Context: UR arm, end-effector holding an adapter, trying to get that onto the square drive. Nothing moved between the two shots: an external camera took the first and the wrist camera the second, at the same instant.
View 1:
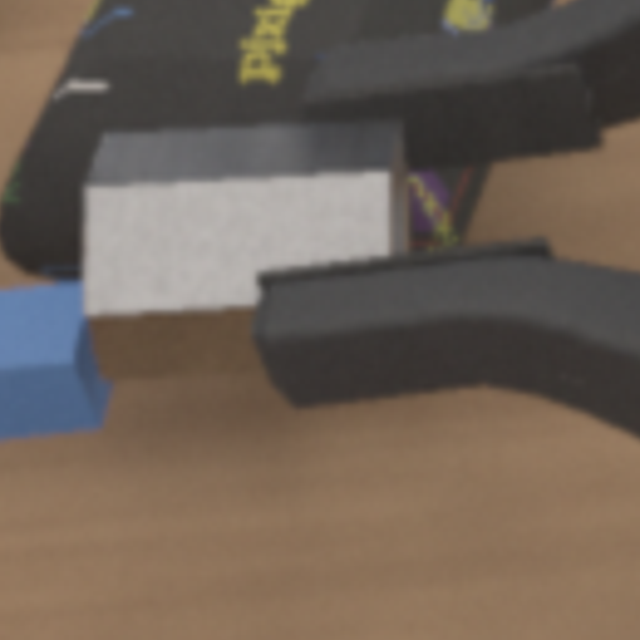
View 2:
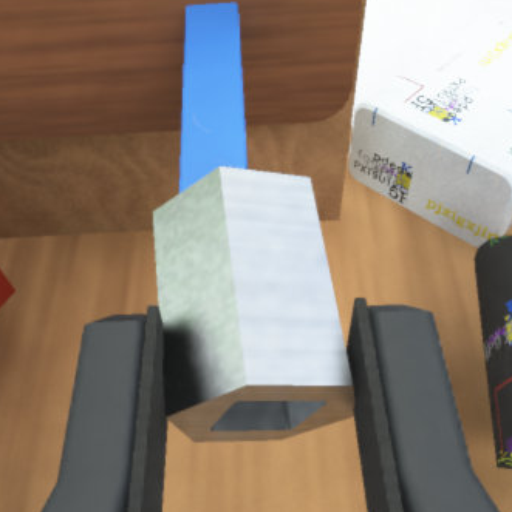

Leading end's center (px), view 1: (100, 257)
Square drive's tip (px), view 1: (97, 354)
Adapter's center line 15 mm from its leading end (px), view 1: (280, 247)
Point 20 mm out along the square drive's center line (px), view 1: (328, 329)
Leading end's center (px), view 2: (239, 218)
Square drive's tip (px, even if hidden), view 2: (216, 253)
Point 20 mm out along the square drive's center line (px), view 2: (218, 385)
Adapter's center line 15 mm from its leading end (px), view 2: (254, 329)
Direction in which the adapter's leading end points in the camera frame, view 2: [-0.11, -0.89, 0.45]
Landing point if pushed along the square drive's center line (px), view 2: (238, 207)
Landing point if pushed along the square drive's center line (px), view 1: (78, 259)
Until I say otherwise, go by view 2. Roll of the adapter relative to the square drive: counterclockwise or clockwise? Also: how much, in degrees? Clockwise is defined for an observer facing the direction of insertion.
Clockwise, 20 degrees
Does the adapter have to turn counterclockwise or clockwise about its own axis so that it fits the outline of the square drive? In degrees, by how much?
Counterclockwise, 20 degrees
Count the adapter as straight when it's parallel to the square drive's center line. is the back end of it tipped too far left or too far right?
right
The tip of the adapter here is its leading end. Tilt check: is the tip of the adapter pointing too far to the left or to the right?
left
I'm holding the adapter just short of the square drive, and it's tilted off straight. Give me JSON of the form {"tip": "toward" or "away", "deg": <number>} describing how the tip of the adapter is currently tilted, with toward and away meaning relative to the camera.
{"tip": "toward", "deg": 9}
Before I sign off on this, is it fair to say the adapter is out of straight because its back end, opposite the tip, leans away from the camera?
Yes
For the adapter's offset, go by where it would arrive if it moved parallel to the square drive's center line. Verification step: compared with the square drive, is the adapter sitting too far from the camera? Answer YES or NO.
NO
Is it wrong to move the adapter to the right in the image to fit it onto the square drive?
Yes
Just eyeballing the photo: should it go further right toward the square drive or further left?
It should go further left.
